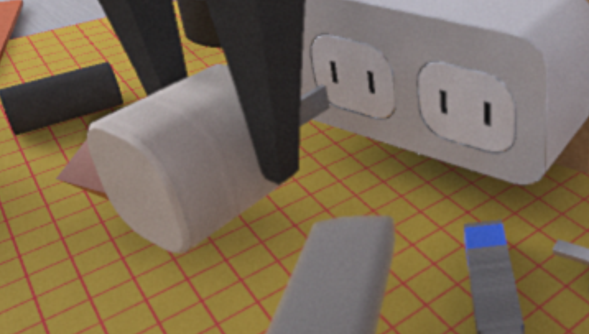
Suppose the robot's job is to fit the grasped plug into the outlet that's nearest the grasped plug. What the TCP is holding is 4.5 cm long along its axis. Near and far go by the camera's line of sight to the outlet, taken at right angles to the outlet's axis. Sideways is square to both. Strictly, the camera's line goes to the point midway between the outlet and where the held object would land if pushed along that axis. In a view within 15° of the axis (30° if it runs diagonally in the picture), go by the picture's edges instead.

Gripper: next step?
Swing the grasped plug's tail end 3.9° closer to the camera, pivoting on its tip. Move the grasped plug 0.33 cm down in the image and 0.22 cm farther from the camera. Then slide it straight in.
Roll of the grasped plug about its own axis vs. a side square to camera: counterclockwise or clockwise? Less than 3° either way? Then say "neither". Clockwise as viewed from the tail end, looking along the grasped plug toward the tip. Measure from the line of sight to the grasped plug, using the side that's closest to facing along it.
clockwise
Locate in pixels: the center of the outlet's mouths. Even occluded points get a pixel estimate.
(352, 77)
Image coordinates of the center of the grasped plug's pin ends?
(308, 89)
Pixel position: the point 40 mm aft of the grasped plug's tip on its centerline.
(157, 177)
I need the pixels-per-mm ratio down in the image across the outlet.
3.7
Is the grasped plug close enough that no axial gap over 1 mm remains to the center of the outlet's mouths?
no
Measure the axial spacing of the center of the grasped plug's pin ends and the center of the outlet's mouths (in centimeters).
1.58 cm
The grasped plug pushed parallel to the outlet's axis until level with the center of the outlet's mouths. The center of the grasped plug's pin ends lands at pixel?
(350, 63)
